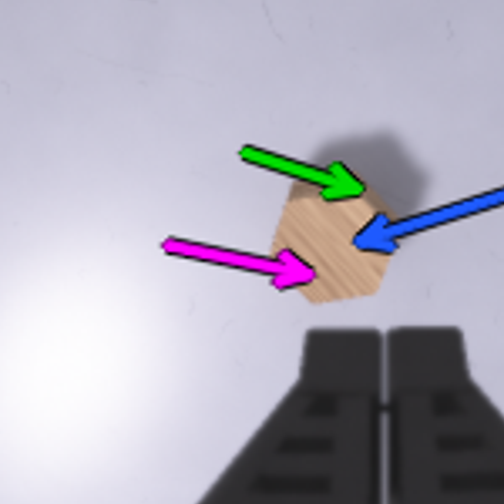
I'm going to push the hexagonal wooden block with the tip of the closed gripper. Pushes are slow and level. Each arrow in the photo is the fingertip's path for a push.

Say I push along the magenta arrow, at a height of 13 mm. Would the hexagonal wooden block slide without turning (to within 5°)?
No.
